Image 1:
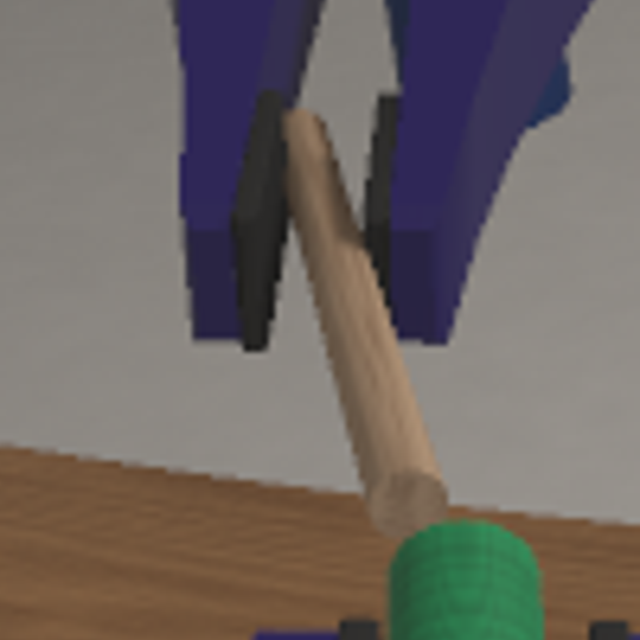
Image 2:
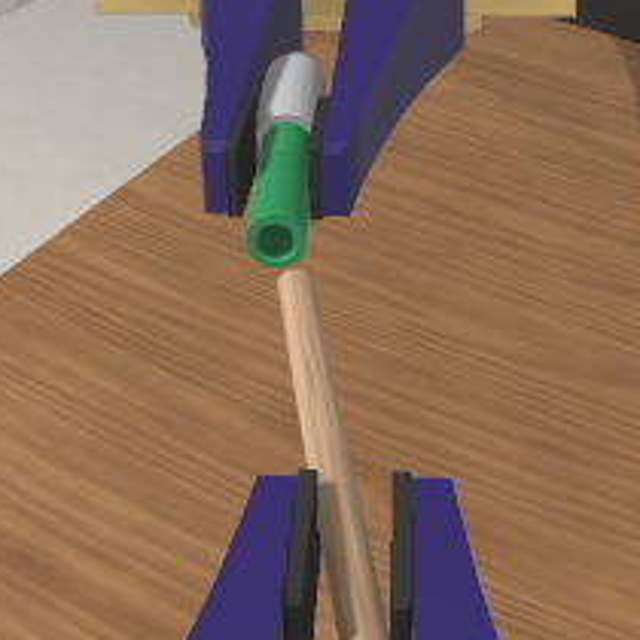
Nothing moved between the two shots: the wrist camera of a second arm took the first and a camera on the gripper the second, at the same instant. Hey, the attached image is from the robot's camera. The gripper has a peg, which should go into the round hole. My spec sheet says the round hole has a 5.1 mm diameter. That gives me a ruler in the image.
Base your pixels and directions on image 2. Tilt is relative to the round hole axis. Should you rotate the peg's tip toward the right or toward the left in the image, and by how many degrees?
Toward the right, 9°

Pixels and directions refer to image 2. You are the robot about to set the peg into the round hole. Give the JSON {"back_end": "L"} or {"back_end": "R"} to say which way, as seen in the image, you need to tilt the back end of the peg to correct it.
{"back_end": "L"}

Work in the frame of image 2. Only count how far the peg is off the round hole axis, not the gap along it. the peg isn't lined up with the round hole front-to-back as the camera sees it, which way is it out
back, away from the camera

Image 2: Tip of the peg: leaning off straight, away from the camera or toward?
Toward

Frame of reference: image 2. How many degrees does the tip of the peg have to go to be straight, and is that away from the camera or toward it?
6°, away from the camera

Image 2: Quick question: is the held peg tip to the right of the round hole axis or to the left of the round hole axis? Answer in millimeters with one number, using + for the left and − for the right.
-3

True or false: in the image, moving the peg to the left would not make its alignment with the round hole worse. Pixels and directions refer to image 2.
True

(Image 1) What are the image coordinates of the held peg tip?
(409, 505)

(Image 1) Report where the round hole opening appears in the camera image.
(463, 580)

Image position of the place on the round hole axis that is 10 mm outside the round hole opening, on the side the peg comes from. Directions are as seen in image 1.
(460, 475)

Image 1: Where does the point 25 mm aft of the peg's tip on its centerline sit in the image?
(357, 333)

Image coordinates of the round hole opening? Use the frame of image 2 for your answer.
(275, 242)

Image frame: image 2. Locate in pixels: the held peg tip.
(295, 283)

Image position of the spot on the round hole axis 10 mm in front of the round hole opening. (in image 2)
(271, 281)

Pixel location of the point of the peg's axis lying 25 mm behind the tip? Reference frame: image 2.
(321, 422)

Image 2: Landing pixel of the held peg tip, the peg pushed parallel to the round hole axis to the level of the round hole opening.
(298, 249)

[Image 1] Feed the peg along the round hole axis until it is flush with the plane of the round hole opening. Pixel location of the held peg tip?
(408, 597)

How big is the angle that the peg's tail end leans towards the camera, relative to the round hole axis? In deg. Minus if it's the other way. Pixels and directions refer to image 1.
-8

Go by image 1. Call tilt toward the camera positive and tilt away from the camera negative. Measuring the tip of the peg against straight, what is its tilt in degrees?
+8°
